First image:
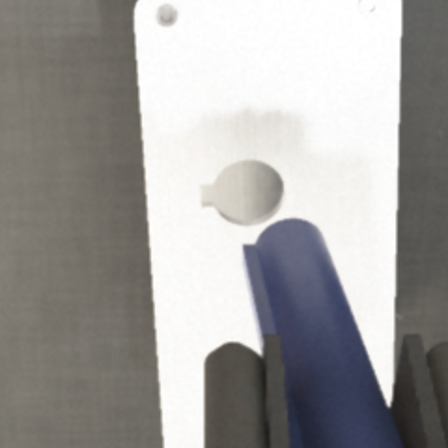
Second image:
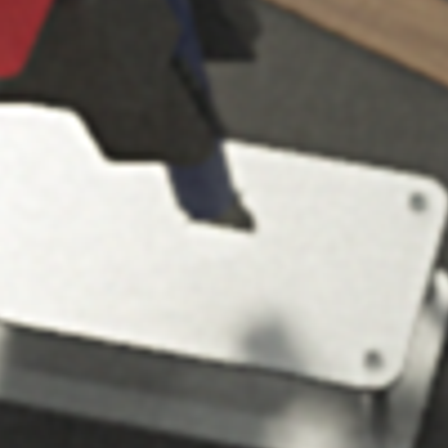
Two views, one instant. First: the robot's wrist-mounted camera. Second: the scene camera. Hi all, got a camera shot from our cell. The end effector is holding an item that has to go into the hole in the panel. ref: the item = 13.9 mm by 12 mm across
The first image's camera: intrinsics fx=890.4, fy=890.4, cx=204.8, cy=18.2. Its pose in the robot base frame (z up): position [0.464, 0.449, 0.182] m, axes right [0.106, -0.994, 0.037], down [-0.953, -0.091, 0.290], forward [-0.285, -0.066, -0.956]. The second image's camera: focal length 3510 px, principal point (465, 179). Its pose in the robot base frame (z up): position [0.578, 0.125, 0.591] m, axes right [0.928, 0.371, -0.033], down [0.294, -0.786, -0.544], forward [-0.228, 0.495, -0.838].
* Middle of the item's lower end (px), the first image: (290, 250)
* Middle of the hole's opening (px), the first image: (248, 193)
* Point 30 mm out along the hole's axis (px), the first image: (264, 288)
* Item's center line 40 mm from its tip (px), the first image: (347, 439)
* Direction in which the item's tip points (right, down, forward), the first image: [-0.08, -0.32, 0.94]
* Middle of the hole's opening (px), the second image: (221, 227)
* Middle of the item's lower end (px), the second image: (204, 192)
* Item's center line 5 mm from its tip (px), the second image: (200, 178)
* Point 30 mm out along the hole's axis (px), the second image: (205, 139)
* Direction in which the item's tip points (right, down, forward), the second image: [0.08, 0.51, 0.85]
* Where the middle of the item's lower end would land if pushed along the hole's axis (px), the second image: (214, 250)
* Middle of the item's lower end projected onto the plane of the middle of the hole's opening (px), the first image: (276, 191)
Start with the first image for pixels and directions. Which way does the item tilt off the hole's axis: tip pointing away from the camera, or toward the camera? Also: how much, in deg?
Toward, 3°
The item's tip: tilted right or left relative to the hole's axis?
Left
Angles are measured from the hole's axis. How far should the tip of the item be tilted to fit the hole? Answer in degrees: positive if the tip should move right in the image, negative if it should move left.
+2°
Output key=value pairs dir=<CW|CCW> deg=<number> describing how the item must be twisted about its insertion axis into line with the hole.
dir=CCW deg=3
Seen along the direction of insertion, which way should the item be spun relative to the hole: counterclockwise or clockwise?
It should be spun counterclockwise.
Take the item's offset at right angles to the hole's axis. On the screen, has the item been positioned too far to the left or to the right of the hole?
It has been positioned too far to the right.
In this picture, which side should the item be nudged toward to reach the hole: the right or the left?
It should be nudged toward the left.
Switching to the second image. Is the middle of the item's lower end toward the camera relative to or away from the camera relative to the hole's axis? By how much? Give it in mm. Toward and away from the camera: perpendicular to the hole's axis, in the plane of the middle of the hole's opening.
Toward, 4.7 mm
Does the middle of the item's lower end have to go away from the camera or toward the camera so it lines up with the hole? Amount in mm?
Away, 4.7 mm
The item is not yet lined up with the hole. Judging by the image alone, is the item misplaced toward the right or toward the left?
Toward the left
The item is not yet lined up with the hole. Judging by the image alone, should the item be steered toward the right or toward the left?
Toward the right
